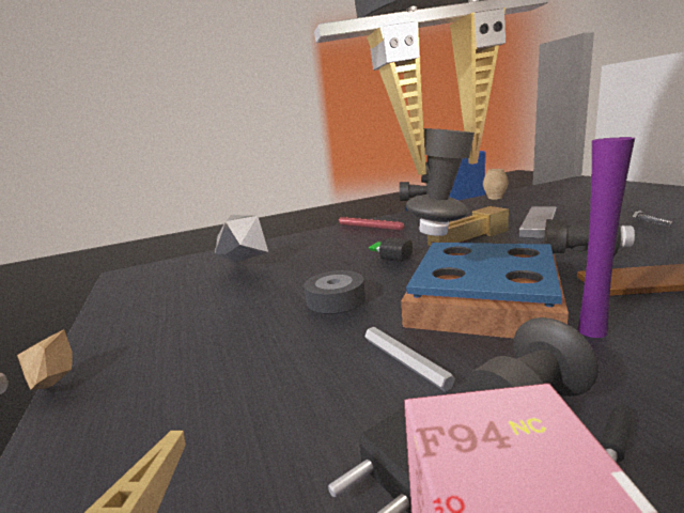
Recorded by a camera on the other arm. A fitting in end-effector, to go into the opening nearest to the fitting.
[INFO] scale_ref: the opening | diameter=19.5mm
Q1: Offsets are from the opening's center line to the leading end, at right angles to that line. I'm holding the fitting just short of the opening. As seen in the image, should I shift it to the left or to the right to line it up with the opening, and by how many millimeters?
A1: To the right, 8.8 mm

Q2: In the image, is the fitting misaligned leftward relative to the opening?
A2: Yes

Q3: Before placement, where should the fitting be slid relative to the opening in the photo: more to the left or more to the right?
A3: It should be slid more to the right.

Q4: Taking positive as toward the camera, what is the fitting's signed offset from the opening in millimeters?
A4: +7.2 mm

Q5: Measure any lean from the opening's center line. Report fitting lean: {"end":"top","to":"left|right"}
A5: {"end":"top","to":"right"}

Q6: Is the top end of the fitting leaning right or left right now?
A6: Right

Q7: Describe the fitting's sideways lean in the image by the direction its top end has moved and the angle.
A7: Right, 10.0°
